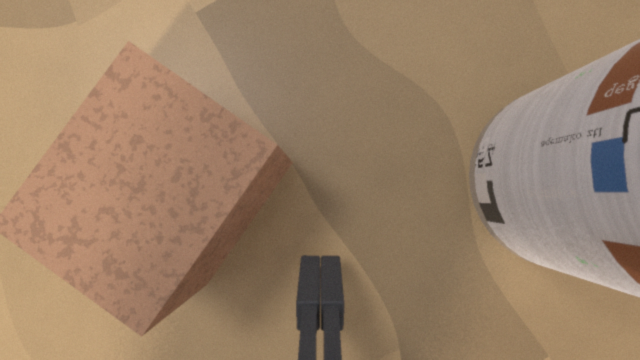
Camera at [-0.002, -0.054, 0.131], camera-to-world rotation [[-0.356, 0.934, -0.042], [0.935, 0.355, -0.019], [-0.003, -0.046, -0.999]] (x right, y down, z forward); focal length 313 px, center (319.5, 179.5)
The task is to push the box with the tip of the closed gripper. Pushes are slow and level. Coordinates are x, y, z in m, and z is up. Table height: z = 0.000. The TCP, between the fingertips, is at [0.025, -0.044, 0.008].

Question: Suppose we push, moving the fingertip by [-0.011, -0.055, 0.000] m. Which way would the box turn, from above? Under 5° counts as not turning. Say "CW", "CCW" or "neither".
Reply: neither

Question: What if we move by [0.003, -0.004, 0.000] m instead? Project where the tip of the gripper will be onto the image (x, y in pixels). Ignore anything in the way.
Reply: [308, 270]

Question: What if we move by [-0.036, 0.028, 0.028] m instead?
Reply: [449, 209]
